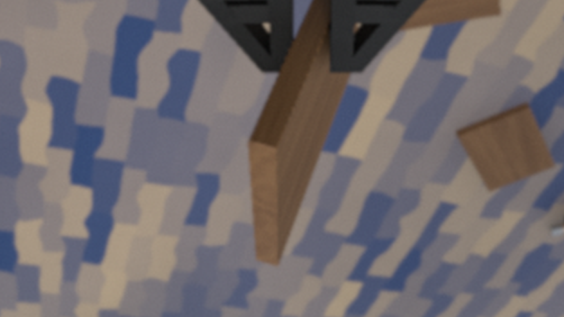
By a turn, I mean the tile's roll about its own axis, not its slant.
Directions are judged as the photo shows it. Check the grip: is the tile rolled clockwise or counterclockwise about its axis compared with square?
clockwise
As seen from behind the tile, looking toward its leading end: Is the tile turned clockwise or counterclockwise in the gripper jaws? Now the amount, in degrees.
18° clockwise
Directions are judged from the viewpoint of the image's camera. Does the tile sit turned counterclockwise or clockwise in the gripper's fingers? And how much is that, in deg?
18° clockwise
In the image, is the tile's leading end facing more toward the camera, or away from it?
away
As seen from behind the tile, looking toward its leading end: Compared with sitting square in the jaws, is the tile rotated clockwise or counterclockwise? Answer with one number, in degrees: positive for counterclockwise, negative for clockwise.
-18
